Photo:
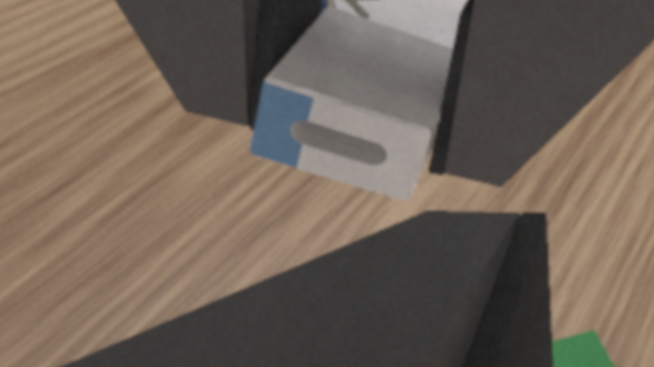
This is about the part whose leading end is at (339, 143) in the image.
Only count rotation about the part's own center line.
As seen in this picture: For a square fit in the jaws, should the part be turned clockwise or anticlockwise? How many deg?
anticlockwise, 5°
